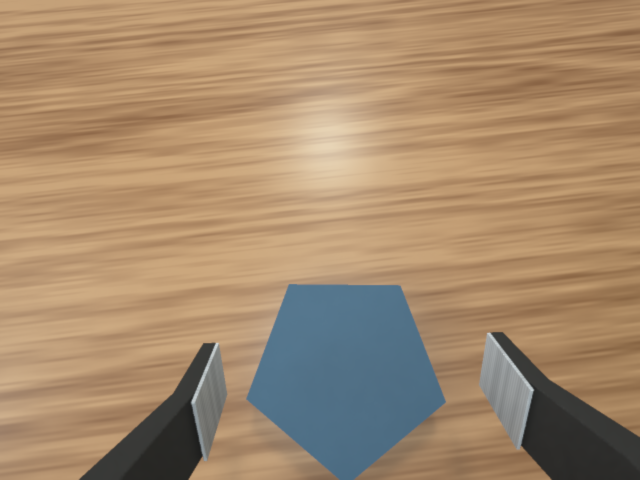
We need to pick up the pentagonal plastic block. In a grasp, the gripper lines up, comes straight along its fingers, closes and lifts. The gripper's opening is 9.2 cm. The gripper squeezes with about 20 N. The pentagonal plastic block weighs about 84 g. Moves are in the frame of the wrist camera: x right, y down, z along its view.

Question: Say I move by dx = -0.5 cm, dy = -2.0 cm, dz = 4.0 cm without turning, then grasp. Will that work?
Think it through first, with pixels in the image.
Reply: Open fingertips: (237, 294) and (433, 287)
Their height above the table: 1.8 cm
Way in: clear.
The fingers overlap it by 1.3 cm from their tips.
Width at the pads: 6.2 cm
Once gripped, the pads press on it about 25° from head-on.
Weight: about 84 g
Center of mass: (344, 365)
The pads can hold that.
Answer: Yes

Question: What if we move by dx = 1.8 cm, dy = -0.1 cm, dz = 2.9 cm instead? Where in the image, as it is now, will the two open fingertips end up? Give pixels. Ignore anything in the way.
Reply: (283, 341) and (494, 333)

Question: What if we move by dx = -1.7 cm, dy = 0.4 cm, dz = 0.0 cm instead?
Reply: (174, 381) and (433, 371)

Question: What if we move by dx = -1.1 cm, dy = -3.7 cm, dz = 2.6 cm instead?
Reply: (215, 260) and (429, 252)
